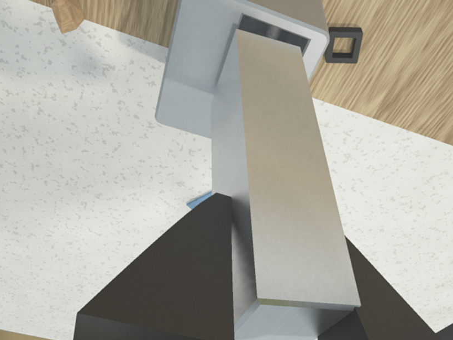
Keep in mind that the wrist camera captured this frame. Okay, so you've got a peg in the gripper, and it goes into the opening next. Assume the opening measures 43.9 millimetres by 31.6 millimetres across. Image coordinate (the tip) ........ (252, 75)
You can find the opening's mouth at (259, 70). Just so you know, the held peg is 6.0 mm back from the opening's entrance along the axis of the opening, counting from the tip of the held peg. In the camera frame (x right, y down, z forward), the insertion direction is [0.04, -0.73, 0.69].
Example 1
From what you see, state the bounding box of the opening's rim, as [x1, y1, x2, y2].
[215, 15, 308, 115]

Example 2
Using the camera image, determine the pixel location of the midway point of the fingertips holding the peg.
(275, 215)

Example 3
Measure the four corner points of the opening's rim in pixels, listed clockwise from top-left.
(242, 15), (308, 40), (273, 115), (215, 97)

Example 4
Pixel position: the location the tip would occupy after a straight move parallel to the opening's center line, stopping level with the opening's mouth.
(253, 69)

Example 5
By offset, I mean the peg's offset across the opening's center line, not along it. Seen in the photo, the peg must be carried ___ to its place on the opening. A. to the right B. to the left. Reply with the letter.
A

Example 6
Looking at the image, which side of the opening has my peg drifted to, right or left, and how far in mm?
Left, 3.1 mm

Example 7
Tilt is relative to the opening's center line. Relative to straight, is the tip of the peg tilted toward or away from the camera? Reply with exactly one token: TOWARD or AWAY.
TOWARD

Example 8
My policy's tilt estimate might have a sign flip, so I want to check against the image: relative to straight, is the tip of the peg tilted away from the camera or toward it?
The tip is tilted toward the camera.

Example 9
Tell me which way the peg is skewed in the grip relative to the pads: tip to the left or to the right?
left

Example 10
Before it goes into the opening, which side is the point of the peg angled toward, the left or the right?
It's angled toward the left.

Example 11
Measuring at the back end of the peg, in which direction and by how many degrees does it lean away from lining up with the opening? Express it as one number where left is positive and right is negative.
-6°

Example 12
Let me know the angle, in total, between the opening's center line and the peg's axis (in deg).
9°
